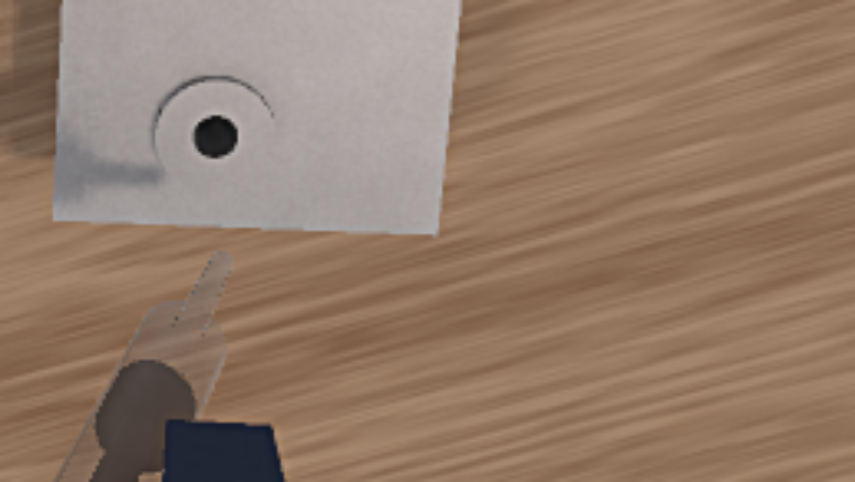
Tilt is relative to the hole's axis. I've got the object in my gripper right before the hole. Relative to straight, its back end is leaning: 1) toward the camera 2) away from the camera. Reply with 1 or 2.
1
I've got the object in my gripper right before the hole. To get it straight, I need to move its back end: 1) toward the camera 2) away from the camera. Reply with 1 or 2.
2
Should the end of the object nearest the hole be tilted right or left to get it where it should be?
left
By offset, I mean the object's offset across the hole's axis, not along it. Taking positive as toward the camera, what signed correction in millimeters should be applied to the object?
+7 mm
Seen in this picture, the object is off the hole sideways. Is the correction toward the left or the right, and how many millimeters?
Toward the right, 2 mm
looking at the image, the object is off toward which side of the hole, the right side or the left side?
the left side
